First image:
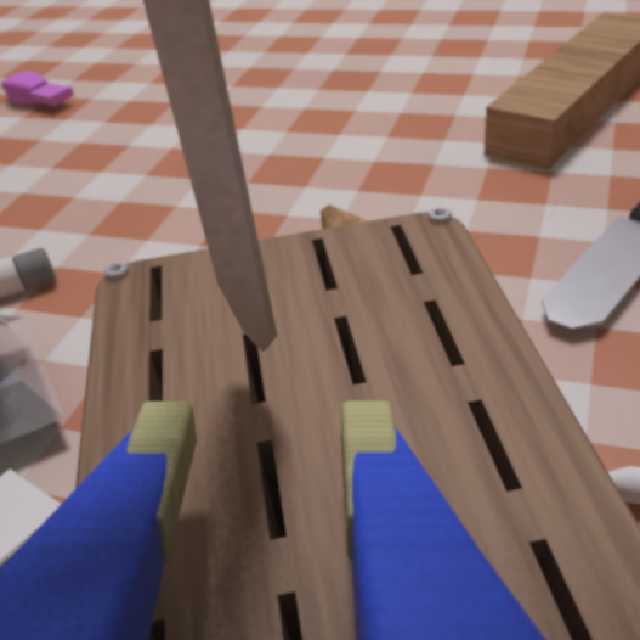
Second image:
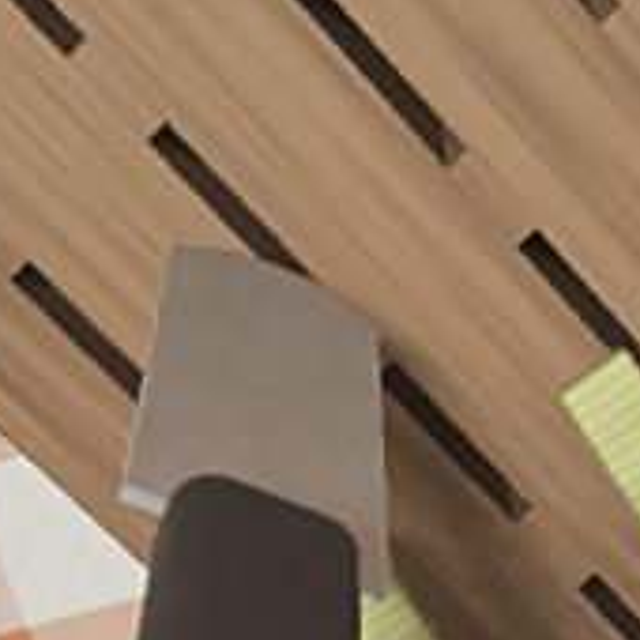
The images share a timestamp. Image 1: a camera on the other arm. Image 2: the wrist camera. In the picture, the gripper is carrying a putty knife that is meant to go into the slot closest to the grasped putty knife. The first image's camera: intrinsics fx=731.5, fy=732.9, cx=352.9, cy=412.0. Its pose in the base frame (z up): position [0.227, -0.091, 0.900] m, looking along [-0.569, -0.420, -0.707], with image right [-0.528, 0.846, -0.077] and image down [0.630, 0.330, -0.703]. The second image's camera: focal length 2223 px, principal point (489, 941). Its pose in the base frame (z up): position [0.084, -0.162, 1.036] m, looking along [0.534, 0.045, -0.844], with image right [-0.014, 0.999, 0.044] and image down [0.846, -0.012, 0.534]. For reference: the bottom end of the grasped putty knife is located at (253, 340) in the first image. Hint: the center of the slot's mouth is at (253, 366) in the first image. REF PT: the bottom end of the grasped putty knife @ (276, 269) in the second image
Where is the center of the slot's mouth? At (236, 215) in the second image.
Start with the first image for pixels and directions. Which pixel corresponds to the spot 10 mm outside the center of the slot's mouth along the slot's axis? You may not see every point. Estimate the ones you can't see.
(245, 329)

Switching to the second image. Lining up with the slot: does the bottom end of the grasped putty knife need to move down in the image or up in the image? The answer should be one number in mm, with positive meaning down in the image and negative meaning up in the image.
-3

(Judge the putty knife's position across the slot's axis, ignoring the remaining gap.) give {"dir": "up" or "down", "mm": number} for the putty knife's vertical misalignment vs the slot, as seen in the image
{"dir": "down", "mm": 3}

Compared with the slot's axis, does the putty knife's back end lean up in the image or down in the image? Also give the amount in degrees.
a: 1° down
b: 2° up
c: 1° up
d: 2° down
d

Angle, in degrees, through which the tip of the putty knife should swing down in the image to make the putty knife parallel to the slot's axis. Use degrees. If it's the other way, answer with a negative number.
2

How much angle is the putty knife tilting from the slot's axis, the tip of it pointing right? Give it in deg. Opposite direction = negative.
-1

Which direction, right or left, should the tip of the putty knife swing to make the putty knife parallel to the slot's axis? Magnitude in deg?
1° right

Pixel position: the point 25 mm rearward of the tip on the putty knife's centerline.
(270, 352)

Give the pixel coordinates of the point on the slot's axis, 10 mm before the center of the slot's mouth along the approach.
(231, 241)

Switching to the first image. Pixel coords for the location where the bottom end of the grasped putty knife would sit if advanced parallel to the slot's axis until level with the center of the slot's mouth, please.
(262, 380)

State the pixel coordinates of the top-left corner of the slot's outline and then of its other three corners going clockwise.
(242, 334), (255, 331), (266, 401), (251, 404)

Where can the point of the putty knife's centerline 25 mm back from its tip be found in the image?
(227, 230)

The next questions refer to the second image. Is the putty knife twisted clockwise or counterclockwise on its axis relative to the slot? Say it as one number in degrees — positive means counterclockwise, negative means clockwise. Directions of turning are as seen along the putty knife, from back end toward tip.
24

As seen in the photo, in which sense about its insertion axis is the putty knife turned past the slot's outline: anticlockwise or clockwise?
anticlockwise

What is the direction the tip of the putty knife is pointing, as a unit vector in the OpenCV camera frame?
[-0.06, -0.56, 0.83]

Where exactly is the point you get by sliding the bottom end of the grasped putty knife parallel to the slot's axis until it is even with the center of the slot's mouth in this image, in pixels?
(279, 240)

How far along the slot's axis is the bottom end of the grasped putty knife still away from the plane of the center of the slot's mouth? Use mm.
11 mm

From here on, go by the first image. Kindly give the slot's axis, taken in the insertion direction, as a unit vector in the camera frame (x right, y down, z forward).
[0.08, 0.70, 0.71]

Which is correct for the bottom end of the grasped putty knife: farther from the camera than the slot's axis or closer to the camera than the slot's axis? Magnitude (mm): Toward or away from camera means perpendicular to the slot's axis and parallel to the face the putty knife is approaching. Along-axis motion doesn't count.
5 mm closer

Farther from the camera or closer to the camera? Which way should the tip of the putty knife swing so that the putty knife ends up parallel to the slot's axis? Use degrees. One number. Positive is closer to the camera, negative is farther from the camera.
2
